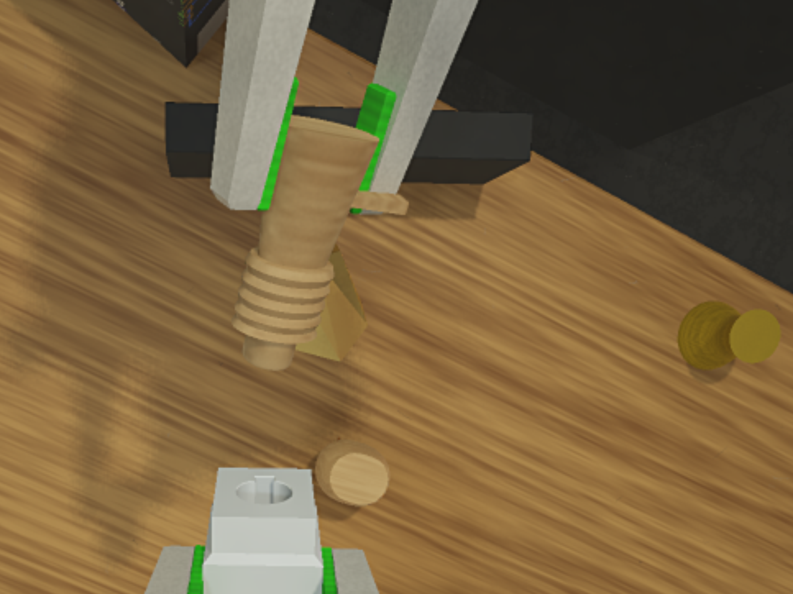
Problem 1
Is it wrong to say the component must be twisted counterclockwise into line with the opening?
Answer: Yes
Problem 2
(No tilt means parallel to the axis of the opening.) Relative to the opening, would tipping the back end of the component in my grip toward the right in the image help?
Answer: No
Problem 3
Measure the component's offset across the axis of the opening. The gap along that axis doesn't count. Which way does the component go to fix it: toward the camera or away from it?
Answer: Toward the camera, 6 mm.
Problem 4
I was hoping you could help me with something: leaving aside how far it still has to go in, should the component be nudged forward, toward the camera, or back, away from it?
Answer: forward
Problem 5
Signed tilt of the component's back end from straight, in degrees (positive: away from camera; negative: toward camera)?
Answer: -10°
